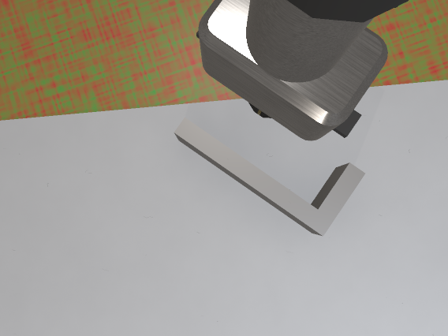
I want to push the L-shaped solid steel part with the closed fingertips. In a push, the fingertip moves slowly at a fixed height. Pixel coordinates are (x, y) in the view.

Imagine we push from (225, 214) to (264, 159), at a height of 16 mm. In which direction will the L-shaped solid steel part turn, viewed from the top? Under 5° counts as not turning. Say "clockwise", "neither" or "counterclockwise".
clockwise
